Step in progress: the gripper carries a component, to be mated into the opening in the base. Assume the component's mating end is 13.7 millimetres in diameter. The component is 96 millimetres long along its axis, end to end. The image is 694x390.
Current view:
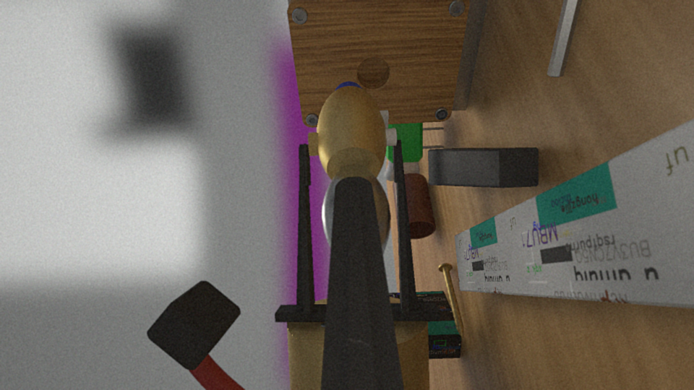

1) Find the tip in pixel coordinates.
(348, 94)
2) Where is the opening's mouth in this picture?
(373, 74)
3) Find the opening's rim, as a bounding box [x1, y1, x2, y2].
[357, 58, 389, 89]
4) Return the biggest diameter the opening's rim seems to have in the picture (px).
33 px
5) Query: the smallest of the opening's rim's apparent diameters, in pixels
30 px
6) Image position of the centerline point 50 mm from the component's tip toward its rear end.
(353, 163)
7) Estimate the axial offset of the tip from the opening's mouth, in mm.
11 mm
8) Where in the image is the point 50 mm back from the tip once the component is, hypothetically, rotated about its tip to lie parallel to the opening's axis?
(351, 159)
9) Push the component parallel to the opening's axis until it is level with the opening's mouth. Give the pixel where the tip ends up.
(348, 83)
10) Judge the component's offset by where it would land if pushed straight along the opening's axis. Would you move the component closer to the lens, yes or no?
Yes
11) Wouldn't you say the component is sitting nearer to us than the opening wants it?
No
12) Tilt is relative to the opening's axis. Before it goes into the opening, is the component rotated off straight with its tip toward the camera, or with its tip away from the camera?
It's rotated with its tip toward the camera.
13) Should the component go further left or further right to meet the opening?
right
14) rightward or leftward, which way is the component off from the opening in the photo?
leftward
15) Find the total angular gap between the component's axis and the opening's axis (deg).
2°
